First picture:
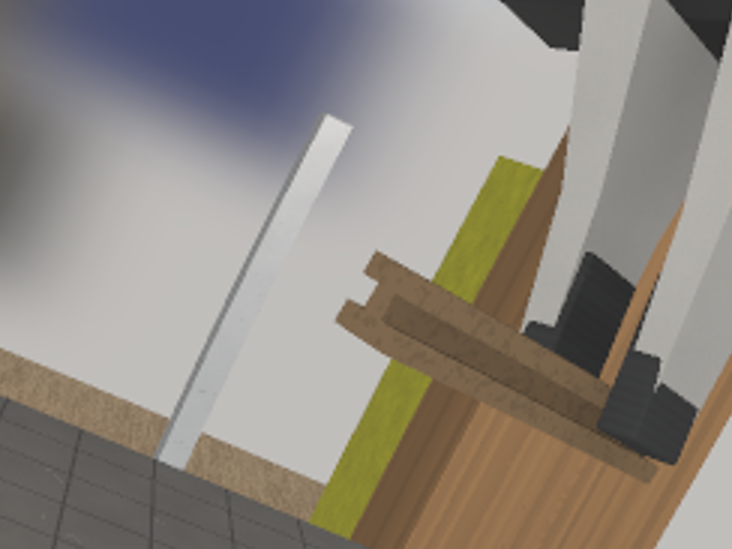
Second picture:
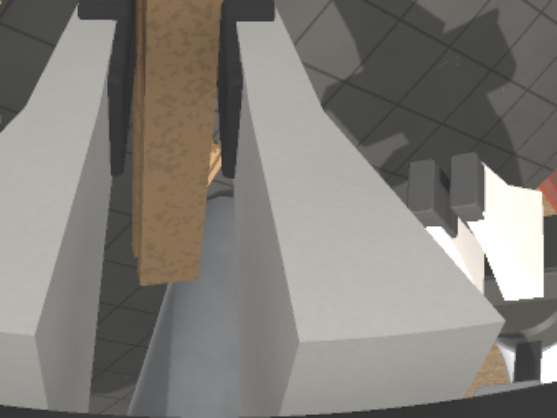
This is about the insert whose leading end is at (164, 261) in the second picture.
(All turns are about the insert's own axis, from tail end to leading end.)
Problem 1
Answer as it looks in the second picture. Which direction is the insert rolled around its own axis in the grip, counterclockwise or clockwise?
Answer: Counterclockwise

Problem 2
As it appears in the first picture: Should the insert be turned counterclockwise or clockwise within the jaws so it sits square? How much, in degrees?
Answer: 12 degrees counterclockwise

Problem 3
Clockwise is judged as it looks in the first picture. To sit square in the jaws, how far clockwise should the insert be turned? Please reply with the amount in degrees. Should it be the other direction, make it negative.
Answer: -12
